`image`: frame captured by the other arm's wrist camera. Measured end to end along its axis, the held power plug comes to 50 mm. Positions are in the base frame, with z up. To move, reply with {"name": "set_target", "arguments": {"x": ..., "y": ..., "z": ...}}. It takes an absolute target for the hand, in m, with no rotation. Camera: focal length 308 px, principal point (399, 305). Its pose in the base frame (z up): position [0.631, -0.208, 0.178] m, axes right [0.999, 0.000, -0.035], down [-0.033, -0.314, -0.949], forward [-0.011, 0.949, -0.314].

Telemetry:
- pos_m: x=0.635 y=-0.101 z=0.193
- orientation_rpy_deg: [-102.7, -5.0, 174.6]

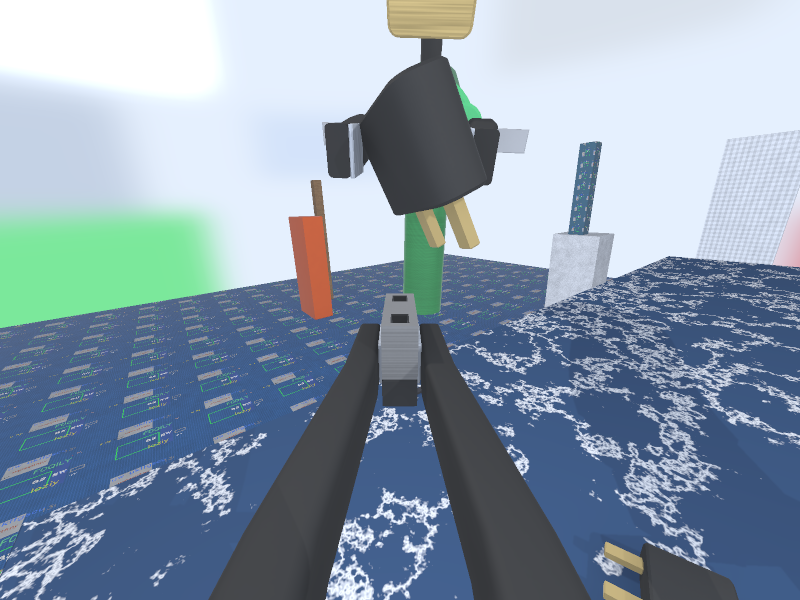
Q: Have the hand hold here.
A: {"name": "set_target", "arguments": {"x": 0.635, "y": -0.101, "z": 0.193}}
